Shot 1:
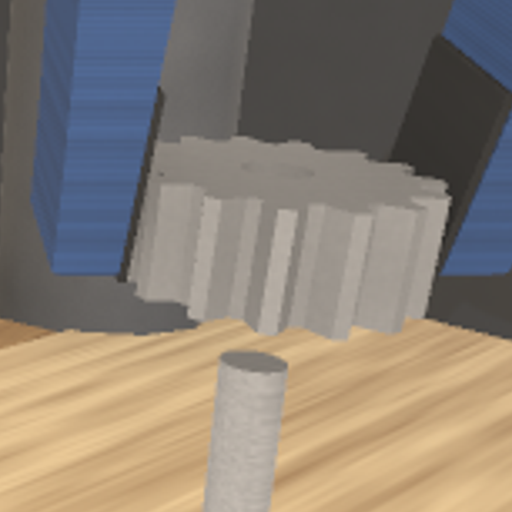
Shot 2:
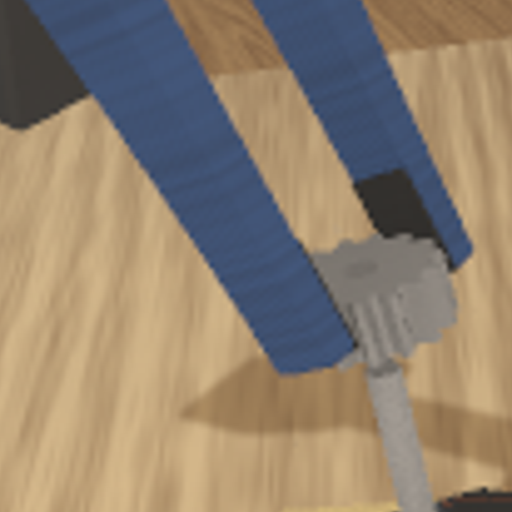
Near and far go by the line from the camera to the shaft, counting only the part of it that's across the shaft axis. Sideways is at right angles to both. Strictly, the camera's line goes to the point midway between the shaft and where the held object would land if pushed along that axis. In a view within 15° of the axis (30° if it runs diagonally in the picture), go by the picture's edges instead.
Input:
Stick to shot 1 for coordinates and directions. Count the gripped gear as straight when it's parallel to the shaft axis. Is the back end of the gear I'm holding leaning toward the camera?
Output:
Yes.
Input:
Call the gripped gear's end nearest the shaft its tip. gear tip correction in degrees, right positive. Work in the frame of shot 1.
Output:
2
